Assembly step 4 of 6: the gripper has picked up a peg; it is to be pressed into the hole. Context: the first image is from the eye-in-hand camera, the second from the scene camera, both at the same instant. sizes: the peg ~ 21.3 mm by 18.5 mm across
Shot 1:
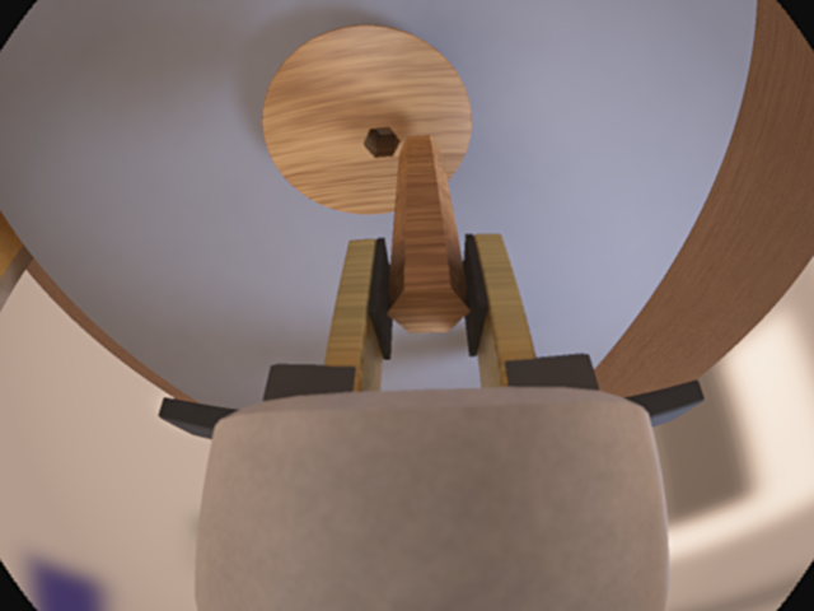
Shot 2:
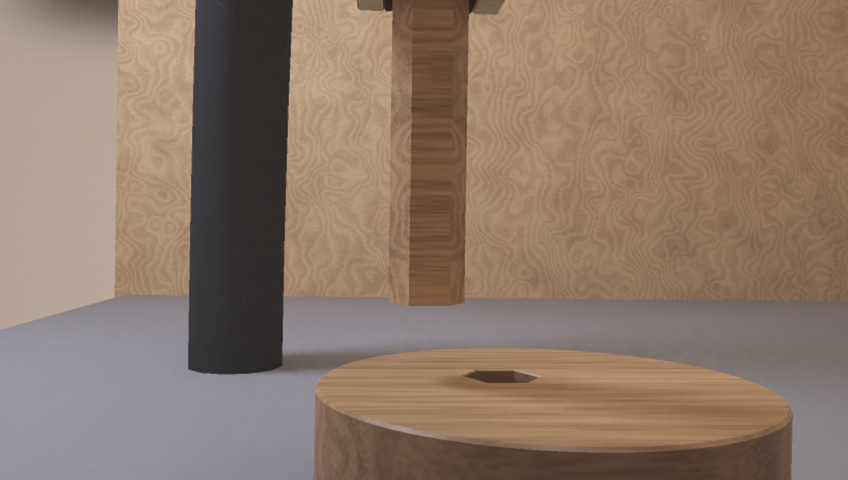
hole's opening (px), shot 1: (381, 142)
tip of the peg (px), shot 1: (420, 152)
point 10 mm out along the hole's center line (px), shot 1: (379, 149)
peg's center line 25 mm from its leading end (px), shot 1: (421, 173)
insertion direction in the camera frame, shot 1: [0.02, -0.79, 0.61]
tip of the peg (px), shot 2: (426, 302)
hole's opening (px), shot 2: (501, 375)
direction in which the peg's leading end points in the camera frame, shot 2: [-0.01, 1.00, 0.01]
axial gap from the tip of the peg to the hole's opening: 20.6 mm
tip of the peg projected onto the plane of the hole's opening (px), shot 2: (425, 376)
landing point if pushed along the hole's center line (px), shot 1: (419, 138)
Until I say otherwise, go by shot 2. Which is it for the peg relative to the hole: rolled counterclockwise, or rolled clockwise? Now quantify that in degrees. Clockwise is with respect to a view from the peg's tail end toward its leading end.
0°
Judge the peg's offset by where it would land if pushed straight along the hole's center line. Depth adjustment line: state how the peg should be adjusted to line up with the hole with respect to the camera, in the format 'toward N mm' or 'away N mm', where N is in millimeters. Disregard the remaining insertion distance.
away 3.4 mm
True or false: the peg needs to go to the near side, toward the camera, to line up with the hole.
False
